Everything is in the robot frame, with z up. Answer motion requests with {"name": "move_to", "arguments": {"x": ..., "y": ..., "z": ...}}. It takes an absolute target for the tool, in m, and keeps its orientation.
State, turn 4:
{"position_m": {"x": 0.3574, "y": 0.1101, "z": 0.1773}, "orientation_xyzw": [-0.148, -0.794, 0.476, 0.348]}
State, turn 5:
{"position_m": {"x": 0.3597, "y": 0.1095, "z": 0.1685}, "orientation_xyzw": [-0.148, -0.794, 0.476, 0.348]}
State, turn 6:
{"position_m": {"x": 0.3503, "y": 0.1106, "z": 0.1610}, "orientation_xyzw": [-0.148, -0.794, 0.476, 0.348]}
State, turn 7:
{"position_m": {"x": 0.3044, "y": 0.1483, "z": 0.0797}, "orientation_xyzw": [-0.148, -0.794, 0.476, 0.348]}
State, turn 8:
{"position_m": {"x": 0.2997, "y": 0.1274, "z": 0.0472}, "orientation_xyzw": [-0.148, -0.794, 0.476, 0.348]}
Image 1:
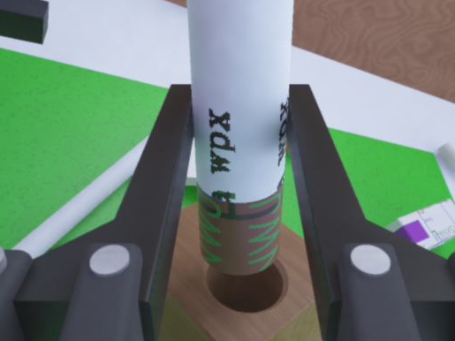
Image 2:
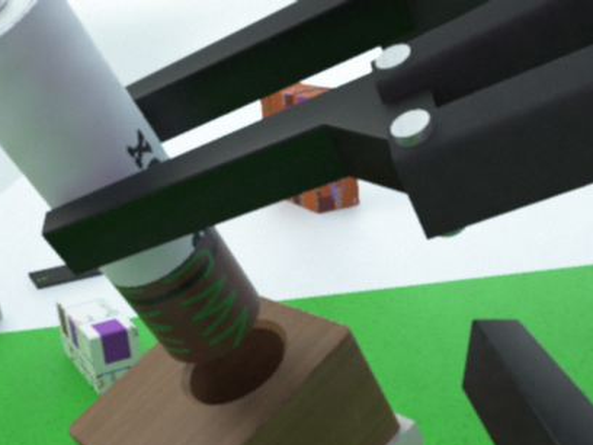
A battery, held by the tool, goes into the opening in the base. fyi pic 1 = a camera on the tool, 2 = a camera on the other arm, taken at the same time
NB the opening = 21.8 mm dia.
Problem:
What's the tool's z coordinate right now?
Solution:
0.0472 m

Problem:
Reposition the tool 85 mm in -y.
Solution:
{"name": "move_to", "arguments": {"x": 0.2997, "y": 0.0424, "z": 0.0472}}

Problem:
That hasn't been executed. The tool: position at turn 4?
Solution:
{"x": 0.3574, "y": 0.1101, "z": 0.1773}

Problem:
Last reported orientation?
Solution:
[-0.148, -0.794, 0.476, 0.348]
